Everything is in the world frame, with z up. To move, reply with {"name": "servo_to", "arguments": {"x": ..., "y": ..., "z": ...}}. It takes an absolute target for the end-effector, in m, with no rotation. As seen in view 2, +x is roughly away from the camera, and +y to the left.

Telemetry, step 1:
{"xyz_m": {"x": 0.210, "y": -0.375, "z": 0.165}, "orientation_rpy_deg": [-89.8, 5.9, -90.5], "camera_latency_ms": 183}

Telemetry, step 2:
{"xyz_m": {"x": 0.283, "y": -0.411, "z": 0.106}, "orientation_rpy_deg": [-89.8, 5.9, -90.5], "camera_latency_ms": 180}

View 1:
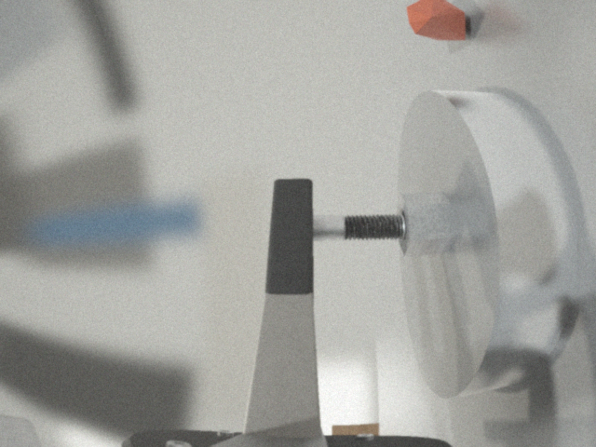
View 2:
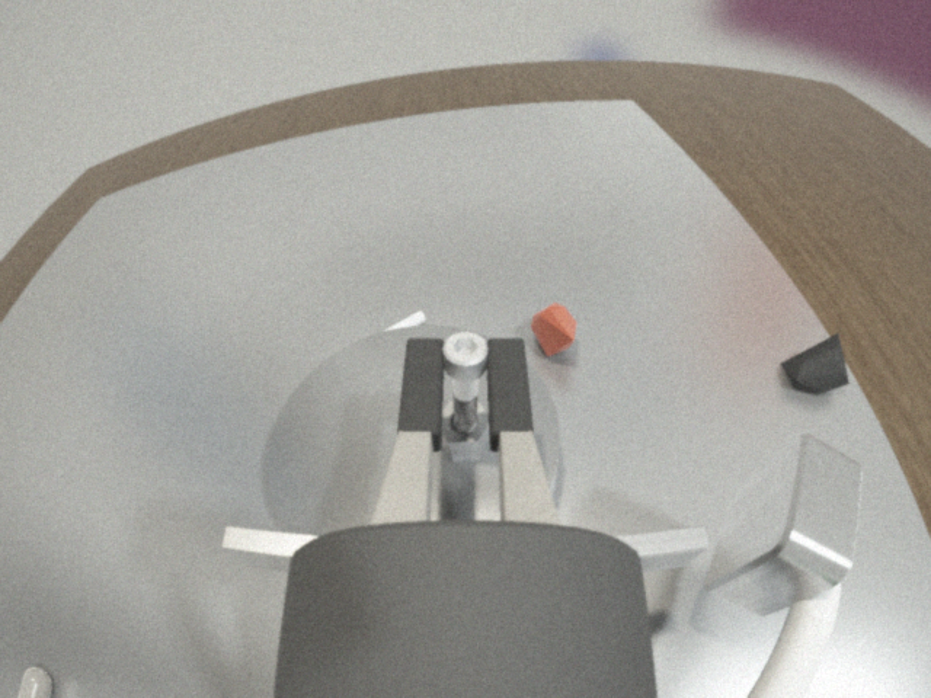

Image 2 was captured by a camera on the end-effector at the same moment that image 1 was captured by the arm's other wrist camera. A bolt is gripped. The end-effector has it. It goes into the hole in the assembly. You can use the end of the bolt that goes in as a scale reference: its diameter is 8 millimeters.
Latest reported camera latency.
180 ms
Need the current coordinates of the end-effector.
{"x": 0.283, "y": -0.411, "z": 0.106}
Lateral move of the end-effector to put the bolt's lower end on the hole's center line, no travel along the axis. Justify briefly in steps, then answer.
Now at {"x": 0.283, "y": -0.411, "z": 0.106}
Move by {"x": 0.001, "y": 0.001, "z": 0.000}
x: 0.283 + 0.001 = 0.284
y: -0.411 + 0.001 = -0.410
z: 0.106 + 0.000 = 0.106
Final answer: {"name": "servo_to", "arguments": {"x": 0.284, "y": -0.410, "z": 0.106}}
